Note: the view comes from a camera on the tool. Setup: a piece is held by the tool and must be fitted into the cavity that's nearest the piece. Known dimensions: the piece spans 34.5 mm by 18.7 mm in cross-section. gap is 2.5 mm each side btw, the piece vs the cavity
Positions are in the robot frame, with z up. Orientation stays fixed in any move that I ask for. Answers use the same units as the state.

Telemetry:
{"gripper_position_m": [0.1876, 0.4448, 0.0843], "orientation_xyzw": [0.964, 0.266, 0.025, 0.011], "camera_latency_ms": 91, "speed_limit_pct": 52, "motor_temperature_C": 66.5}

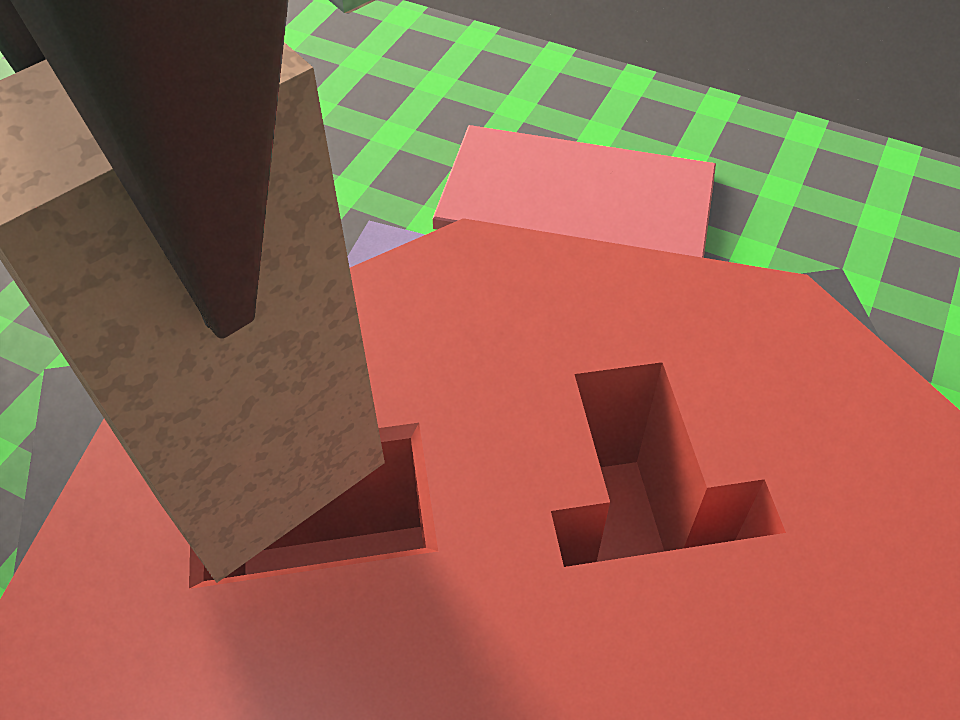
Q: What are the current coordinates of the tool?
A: [0.1876, 0.4448, 0.0843]
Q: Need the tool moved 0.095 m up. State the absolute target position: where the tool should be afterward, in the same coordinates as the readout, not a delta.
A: [0.1876, 0.4448, 0.1793]
